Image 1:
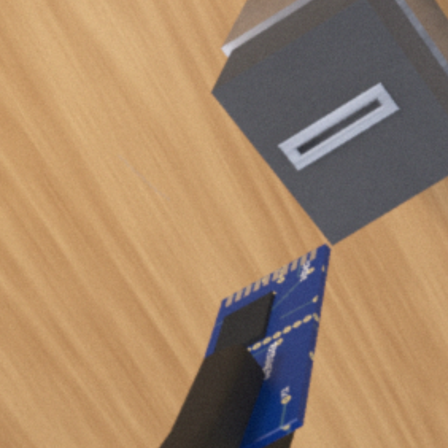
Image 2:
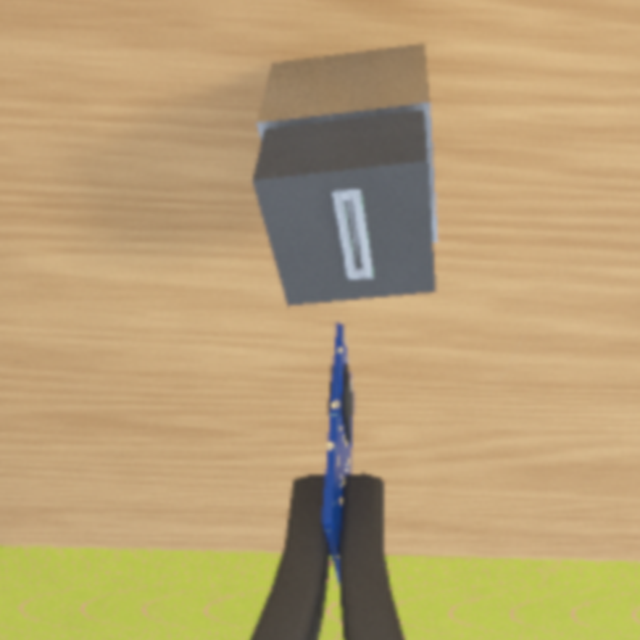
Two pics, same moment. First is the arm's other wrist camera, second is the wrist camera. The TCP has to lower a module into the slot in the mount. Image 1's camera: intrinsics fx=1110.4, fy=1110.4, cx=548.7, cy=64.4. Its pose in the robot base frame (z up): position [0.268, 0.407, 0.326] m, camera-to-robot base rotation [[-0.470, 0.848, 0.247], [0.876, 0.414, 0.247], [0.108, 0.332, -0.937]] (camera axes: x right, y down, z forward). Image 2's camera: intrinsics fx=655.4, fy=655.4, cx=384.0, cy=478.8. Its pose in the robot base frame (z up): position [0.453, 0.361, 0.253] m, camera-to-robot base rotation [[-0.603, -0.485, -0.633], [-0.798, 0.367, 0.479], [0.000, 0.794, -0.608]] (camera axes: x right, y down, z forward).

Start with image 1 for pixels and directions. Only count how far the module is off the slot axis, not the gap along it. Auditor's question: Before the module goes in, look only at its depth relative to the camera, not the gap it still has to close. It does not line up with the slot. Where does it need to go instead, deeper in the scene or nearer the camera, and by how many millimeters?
Nearer the camera, 5 mm
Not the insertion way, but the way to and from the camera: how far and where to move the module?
5 mm closer to the camera
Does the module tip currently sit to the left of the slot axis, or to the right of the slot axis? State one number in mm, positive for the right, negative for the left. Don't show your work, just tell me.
-6
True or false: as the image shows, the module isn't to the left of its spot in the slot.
False
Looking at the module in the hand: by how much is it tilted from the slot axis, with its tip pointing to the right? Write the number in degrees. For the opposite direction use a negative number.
0.0
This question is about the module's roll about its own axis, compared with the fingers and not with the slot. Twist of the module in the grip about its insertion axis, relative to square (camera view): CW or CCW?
CCW
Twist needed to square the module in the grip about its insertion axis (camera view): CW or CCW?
CW
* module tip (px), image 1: [276, 274]
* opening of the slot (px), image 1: [338, 128]
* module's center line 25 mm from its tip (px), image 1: [258, 351]
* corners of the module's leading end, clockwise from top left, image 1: [222, 299], [326, 242], [331, 248], [227, 305]
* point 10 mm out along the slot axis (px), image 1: [335, 145]
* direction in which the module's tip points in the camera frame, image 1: [-0.11, -0.33, 0.94]
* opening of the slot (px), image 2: [353, 237]
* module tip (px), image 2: [345, 361]
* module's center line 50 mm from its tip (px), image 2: [335, 547]
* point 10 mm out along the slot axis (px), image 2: [352, 257]
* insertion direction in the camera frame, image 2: [0.00, -0.79, 0.61]
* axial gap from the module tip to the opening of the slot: 62 mm
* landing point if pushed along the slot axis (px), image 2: [353, 213]
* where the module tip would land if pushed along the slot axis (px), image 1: [308, 141]
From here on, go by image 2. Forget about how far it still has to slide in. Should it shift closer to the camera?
No
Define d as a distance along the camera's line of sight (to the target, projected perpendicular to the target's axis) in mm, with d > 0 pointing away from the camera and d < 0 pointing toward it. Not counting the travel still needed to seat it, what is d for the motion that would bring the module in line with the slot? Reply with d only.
8
